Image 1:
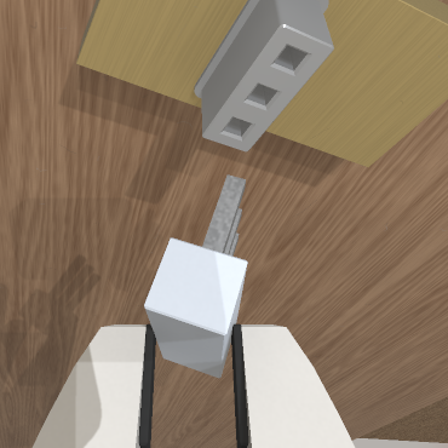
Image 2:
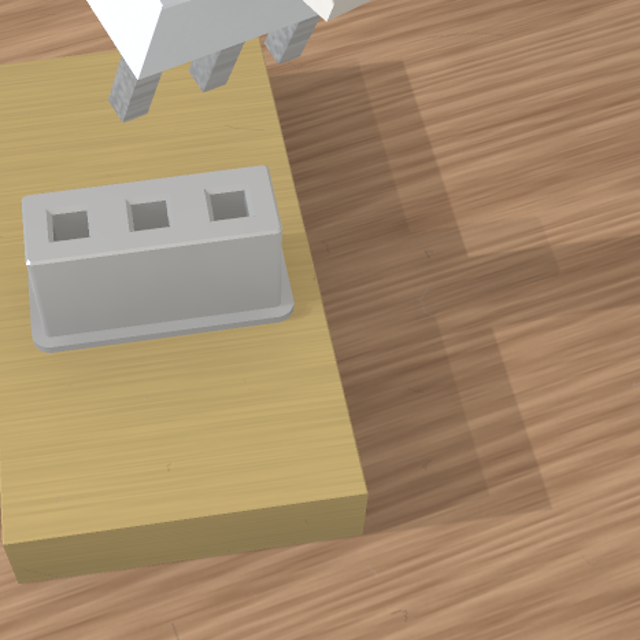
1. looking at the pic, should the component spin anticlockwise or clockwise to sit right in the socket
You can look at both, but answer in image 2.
clockwise

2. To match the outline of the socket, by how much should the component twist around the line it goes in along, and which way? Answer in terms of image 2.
Clockwise, 26°.

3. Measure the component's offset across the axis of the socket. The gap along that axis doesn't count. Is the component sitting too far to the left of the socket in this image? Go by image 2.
No

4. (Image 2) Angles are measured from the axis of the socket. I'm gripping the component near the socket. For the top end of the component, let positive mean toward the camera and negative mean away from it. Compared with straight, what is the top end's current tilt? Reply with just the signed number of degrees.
13

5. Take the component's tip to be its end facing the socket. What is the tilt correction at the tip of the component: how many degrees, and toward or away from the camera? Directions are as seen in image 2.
13° toward the camera

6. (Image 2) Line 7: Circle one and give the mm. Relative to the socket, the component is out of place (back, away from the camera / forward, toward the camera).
Forward, toward the camera, 4 mm

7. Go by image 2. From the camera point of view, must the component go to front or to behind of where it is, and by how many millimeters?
To behind, 4 mm

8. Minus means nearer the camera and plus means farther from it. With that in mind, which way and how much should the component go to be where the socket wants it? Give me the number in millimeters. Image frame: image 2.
+4 mm

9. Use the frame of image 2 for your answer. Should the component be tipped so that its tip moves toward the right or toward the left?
Its tip should move toward the right.

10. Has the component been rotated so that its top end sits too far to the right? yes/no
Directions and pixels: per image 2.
yes
